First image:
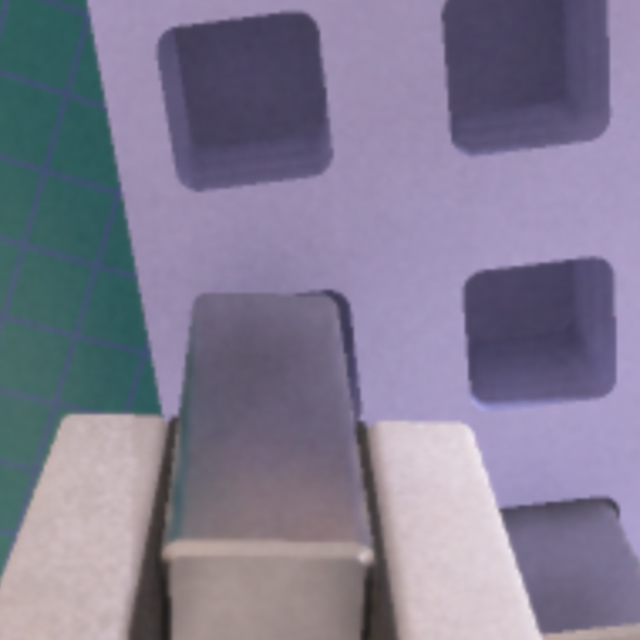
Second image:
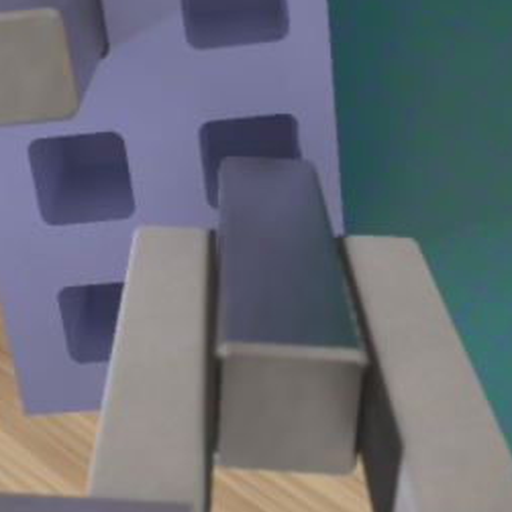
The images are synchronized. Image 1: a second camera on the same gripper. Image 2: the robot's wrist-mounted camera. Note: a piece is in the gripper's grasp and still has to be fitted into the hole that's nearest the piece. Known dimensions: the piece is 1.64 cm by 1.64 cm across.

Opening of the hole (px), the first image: (282, 367)
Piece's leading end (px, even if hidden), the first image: (263, 359)
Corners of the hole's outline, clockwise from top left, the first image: (197, 306), (348, 287), (364, 427), (220, 444)
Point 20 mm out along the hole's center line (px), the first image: (283, 430)
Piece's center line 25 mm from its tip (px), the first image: (264, 455)
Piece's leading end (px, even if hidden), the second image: (265, 200)
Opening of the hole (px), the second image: (252, 162)
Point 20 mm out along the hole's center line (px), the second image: (257, 215)
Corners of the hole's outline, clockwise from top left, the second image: (196, 122), (297, 111), (305, 202), (208, 211)
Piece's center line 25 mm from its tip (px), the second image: (273, 270)
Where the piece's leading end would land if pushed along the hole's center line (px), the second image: (263, 181)
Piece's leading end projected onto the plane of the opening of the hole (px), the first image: (264, 338)

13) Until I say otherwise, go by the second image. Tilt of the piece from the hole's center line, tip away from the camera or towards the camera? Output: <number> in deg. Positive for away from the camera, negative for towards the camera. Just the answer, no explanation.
+3

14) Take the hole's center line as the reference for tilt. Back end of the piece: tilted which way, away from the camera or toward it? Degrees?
Toward the camera, 3°

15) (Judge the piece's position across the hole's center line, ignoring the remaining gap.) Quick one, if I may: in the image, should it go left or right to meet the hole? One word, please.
left

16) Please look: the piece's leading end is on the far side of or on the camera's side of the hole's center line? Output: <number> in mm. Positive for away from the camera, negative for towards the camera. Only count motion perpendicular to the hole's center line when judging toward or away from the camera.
+4.0

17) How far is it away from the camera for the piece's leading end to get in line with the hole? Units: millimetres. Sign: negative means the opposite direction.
-4.0

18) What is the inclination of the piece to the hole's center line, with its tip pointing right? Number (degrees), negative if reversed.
0

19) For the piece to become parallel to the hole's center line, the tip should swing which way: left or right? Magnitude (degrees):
0 degrees

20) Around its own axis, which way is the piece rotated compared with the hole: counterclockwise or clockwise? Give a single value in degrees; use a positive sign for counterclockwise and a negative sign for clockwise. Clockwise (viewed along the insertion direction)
-9

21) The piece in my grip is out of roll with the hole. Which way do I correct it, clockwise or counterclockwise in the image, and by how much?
Counterclockwise, by 9°.
